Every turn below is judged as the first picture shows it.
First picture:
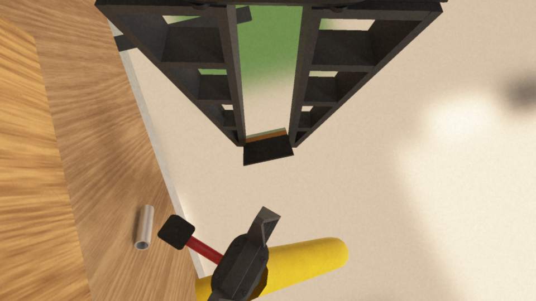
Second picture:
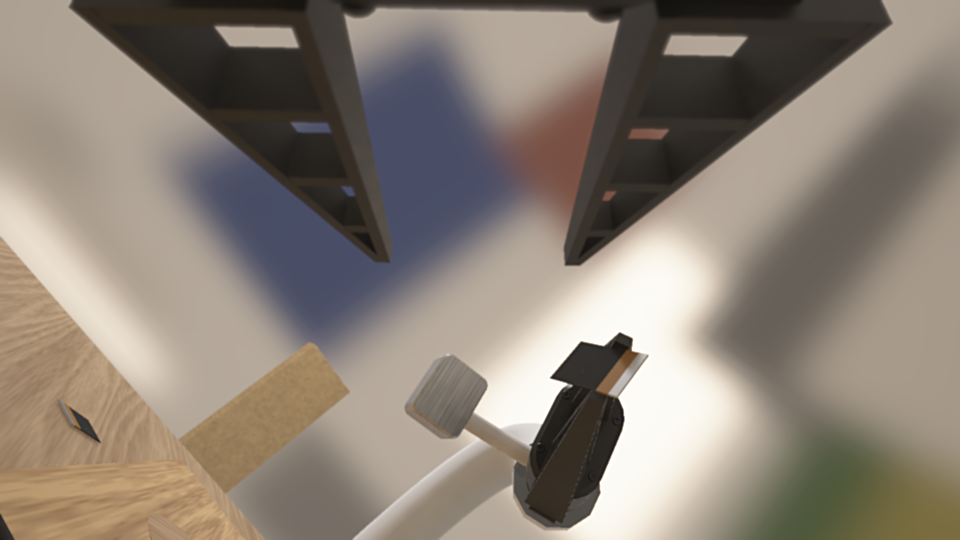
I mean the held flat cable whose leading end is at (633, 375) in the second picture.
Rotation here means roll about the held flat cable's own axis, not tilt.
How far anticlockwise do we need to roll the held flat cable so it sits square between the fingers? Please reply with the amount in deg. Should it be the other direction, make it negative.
-12.7
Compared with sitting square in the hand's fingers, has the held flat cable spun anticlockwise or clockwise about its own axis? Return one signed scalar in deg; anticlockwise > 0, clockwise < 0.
+12.7
